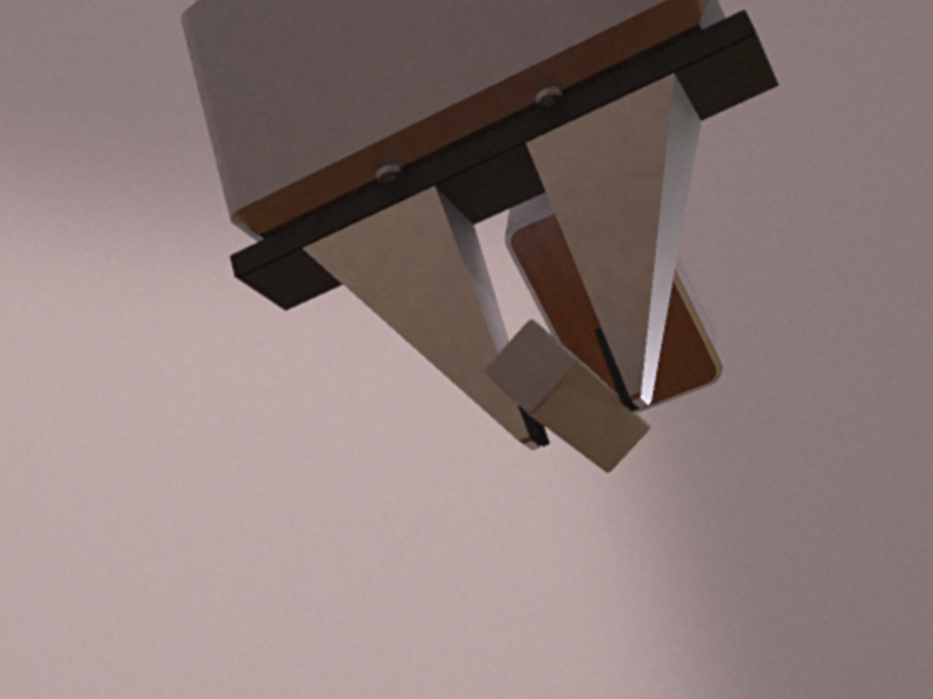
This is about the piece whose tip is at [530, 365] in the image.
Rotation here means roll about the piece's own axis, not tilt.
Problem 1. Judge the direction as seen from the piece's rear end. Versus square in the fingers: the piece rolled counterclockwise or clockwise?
clockwise
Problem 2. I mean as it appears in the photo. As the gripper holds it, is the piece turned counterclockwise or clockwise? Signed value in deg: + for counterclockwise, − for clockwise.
27
